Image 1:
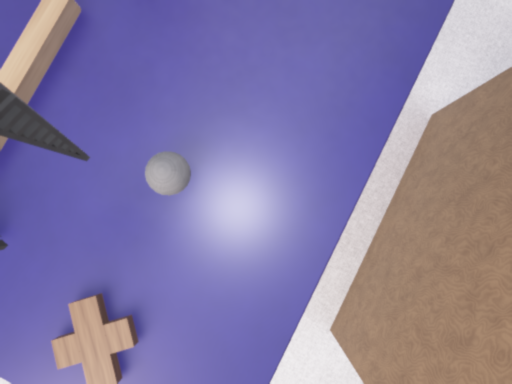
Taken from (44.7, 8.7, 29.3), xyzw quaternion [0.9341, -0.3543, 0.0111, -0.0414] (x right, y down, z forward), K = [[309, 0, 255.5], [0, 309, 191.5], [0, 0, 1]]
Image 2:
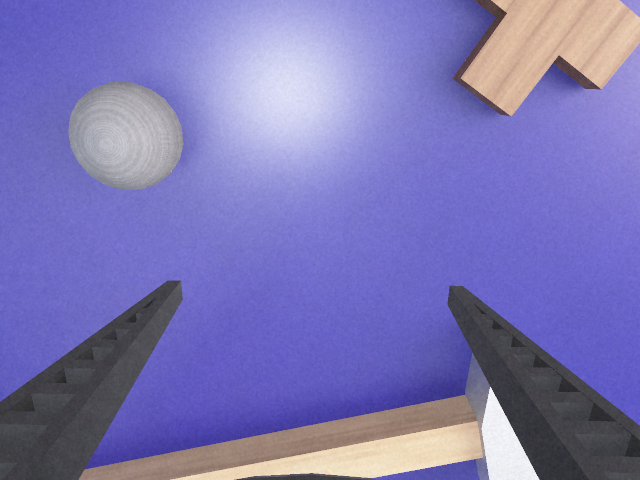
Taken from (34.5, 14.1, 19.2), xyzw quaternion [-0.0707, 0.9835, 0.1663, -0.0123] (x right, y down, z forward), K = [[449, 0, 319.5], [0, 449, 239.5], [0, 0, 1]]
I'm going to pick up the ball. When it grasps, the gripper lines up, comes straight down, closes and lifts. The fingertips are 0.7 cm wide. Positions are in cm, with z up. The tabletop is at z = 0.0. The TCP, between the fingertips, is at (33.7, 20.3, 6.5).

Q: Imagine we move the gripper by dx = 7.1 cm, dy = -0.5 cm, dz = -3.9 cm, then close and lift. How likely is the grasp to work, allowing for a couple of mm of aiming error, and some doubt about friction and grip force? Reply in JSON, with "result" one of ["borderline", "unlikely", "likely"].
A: {"result": "unlikely"}

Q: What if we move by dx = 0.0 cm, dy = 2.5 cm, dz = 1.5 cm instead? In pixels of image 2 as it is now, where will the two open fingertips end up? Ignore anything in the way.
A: (164, 387) and (441, 392)
